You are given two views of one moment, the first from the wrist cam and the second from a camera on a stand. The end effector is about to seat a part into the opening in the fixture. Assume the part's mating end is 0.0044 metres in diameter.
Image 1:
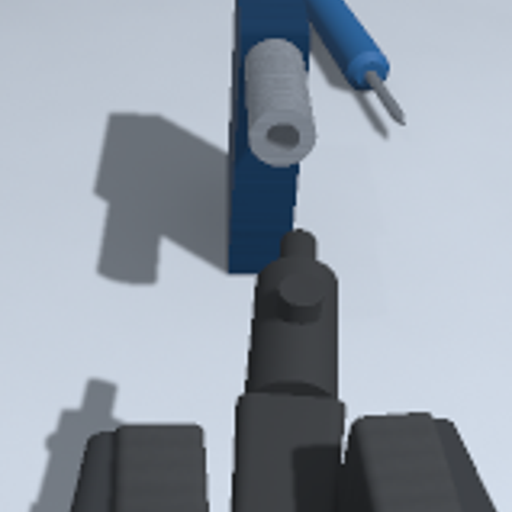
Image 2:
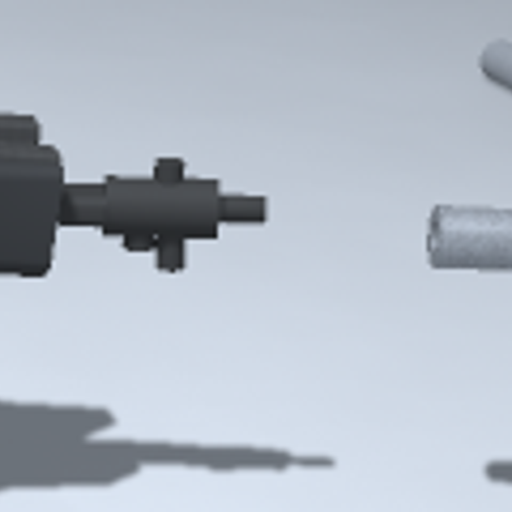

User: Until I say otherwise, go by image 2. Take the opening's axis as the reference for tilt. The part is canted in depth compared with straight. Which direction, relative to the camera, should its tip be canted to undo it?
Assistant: Away from the camera

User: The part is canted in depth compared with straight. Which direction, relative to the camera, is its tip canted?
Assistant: Toward the camera
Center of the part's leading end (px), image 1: (298, 242)
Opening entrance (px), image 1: (282, 138)
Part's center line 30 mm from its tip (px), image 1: (287, 449)
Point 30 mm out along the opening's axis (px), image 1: (297, 274)
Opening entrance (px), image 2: (434, 236)
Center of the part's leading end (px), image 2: (265, 209)
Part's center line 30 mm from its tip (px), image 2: (73, 205)
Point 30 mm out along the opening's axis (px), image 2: (248, 227)
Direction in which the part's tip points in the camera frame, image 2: [0.99, 0.05, 0.14]
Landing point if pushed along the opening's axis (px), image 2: (436, 218)
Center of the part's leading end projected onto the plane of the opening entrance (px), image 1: (284, 120)

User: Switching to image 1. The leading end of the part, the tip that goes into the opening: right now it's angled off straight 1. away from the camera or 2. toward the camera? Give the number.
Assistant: 2

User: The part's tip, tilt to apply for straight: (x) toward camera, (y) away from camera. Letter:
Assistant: y

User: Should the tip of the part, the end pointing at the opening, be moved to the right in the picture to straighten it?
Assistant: No

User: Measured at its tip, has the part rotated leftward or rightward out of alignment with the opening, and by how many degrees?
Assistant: Rightward, 6°
